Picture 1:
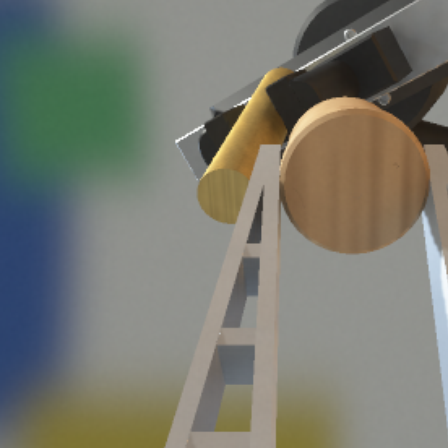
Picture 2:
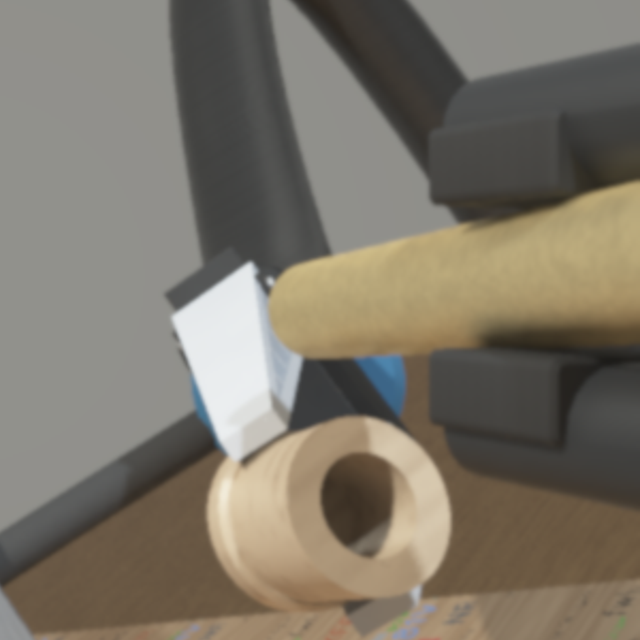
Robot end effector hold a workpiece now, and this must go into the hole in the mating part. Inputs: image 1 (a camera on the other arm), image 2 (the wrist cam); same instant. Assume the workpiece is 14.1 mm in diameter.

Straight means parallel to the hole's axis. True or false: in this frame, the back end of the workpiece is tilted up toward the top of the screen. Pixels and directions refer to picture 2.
False
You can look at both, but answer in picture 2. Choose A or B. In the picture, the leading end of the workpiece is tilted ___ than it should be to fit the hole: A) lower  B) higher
B
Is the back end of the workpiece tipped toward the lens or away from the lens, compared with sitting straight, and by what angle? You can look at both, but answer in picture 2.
Toward the lens, 8°
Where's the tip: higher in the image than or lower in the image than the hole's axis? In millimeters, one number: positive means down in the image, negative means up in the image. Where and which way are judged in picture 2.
-28.1
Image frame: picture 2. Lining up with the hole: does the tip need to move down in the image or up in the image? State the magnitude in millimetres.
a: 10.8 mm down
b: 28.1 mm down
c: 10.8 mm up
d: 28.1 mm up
b
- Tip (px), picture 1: (227,196)
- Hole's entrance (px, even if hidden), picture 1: (344,154)
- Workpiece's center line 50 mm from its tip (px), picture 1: (266,119)
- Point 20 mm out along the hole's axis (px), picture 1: (337,135)
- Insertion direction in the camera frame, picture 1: [0.03, 0.29, -0.96]
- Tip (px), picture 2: (313,310)
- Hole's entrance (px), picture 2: (368,504)
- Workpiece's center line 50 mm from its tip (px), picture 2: (546,277)
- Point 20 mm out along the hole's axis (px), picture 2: (457,485)
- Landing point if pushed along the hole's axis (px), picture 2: (303,316)
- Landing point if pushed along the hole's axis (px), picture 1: (226,200)
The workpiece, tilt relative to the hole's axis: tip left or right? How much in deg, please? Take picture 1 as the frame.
Left, 9°
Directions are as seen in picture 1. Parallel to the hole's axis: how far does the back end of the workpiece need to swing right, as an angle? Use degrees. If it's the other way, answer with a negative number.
-9
